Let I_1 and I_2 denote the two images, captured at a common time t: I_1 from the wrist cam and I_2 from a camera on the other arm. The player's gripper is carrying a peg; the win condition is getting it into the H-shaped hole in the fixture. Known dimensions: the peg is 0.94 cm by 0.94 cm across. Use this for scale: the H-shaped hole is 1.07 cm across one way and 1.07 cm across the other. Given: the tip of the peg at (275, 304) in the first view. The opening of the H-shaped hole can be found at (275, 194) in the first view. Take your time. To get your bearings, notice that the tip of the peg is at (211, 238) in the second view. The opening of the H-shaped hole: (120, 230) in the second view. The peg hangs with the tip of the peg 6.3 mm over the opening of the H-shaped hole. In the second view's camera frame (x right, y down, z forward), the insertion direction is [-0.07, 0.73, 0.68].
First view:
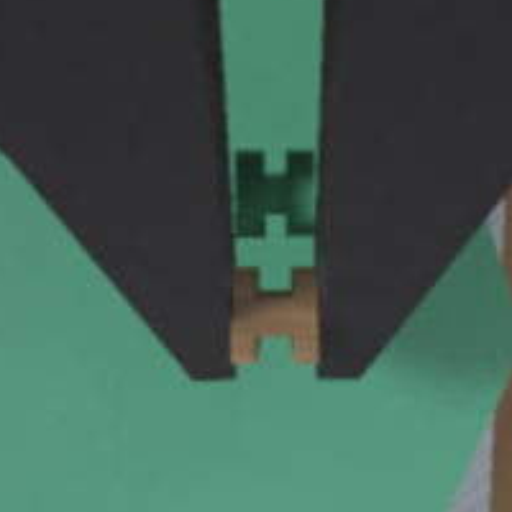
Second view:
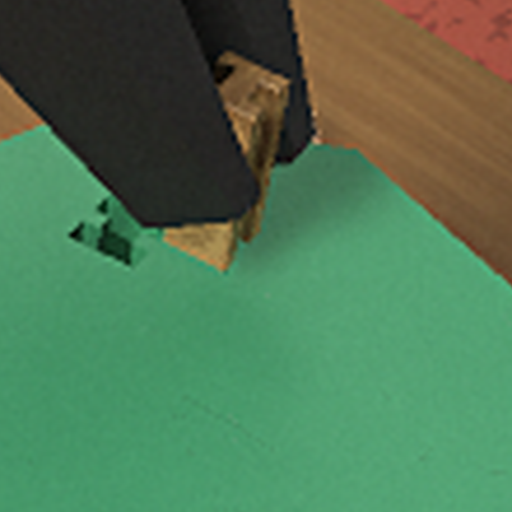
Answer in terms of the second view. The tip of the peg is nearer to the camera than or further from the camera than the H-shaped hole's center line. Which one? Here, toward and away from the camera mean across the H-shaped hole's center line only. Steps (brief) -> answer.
Lower end at (211, 238), H-shaped hole at (120, 230)
Gap along the axis ≈ 6.3 mm
Pushed straight in, it lands at (207, 272)
Its miss has a component of 32.5 px nearer to the camera
Scale that way ≈ 4.98 px/mm
Offset = 32.5 / 4.98 = 6.5 mm
Answer: Nearer
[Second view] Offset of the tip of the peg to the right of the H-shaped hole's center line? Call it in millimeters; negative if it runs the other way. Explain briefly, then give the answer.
Lower end at (211, 238), H-shaped hole at (120, 230)
Gap along the axis ≈ 6.3 mm
Pushed straight in, it lands at (207, 272)
Its miss has a component of 90.4 px to the right
Scale that way ≈ 7.31 px/mm
Offset = 90.4 / 7.31 = 12.4 mm
Answer: 12.4
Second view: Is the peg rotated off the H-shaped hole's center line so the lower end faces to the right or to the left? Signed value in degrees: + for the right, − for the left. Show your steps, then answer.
Lower end at (211, 238)
20 mm back along its center line: (232, 127)
If it were straight, that would be at (225, 124)
The difference has a component of 6.9 px to the right
At about 7.77 px/mm, that's 6.9 / 7.77 = 0.9 mm
Its upper end leans asin(0.9 / 20) = 3° that way, so its lower end points to the left
Answer: -3
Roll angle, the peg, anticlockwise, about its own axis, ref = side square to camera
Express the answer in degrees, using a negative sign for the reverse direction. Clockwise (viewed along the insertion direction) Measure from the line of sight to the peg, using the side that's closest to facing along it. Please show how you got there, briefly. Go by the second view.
Across its lower end, its midline runs from (181, 222) to (241, 253)
Square to the camera, that would run from (177, 231) to (246, 244)
So it's rolled about 23° clockwise
Answer: -23
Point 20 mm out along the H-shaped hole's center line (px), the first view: (275, 175)
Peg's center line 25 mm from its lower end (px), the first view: (275, 316)
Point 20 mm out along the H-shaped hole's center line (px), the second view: (130, 119)
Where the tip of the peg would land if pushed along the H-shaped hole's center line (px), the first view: (275, 305)
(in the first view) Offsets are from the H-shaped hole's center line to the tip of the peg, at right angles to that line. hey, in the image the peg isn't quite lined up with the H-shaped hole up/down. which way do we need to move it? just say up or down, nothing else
up
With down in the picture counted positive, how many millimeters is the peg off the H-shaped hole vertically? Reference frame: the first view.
14.0 mm
